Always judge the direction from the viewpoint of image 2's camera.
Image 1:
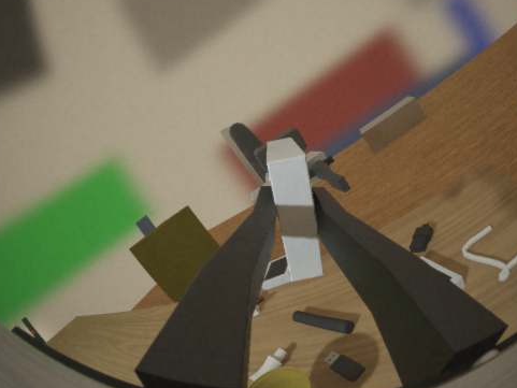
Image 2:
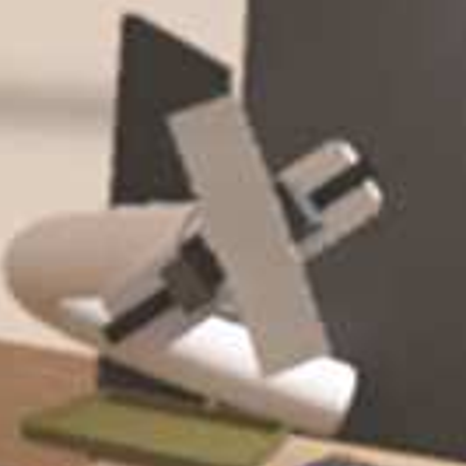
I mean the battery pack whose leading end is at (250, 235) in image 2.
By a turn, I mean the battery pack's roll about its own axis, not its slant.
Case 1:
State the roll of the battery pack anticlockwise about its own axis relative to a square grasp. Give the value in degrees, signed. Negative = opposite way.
-13
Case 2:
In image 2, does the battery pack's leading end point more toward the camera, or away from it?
toward
